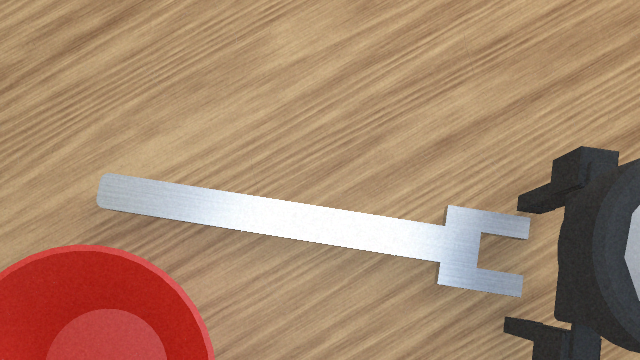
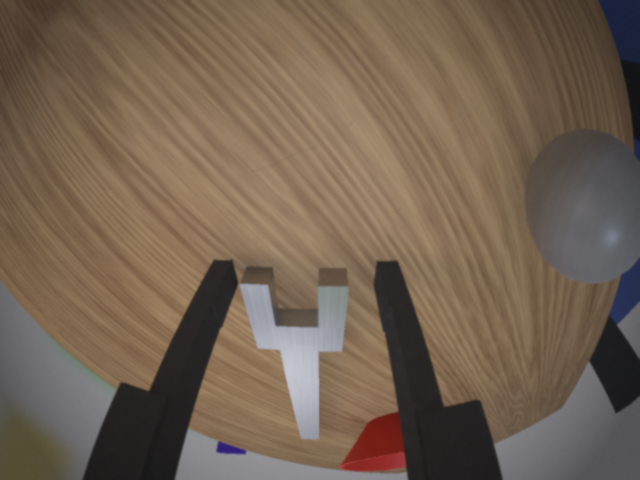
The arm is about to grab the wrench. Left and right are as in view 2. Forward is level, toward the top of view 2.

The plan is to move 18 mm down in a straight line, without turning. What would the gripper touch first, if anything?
The table
